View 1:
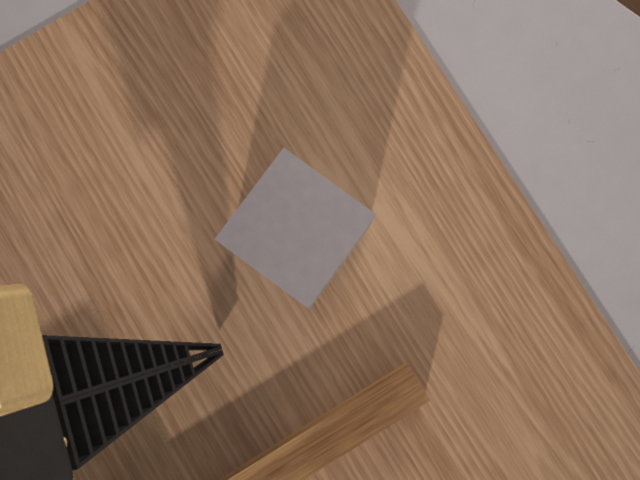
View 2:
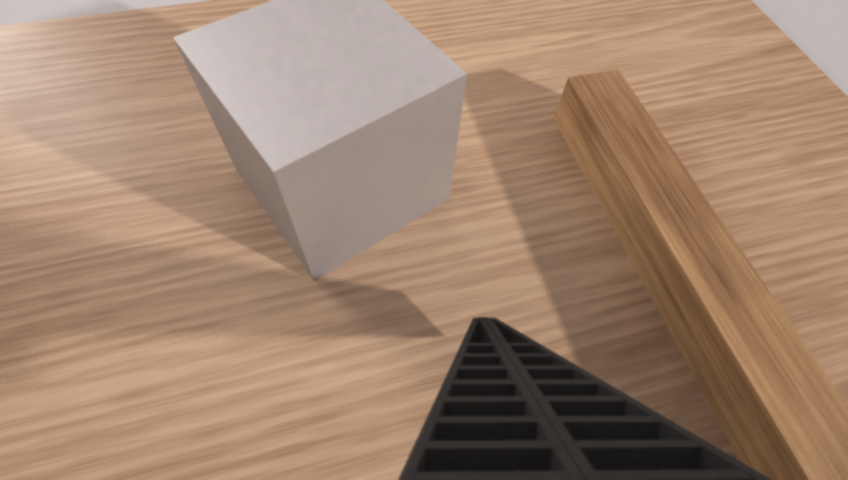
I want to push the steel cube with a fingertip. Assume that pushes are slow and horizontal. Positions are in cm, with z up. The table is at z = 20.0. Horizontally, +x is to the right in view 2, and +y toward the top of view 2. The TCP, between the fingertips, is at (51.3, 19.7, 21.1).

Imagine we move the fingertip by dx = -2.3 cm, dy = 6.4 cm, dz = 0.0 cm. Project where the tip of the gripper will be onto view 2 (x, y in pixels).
(412, 167)

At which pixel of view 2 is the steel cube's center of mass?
(331, 130)

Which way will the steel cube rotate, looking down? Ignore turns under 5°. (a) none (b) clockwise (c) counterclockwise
c

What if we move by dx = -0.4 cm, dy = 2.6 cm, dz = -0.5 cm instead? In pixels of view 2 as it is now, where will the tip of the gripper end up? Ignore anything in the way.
(463, 266)

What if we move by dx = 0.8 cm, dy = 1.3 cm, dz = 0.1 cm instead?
(505, 294)

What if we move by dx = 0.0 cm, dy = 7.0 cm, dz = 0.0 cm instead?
(471, 157)

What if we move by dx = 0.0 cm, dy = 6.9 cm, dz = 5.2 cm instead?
(494, 40)

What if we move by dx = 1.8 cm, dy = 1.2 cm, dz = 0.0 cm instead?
(535, 298)

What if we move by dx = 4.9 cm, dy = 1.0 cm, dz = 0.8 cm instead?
(646, 296)
